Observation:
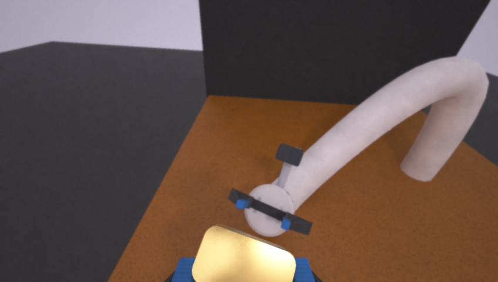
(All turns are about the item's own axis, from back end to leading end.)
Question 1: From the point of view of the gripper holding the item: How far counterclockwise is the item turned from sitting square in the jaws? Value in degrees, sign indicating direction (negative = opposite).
-18.6
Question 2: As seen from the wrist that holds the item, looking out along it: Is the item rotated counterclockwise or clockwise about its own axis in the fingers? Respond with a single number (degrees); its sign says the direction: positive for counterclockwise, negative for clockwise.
-18.6
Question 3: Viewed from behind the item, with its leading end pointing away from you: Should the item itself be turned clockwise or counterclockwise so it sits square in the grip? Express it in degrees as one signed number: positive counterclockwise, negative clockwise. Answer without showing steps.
18.6
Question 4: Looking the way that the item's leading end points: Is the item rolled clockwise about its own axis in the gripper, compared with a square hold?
yes
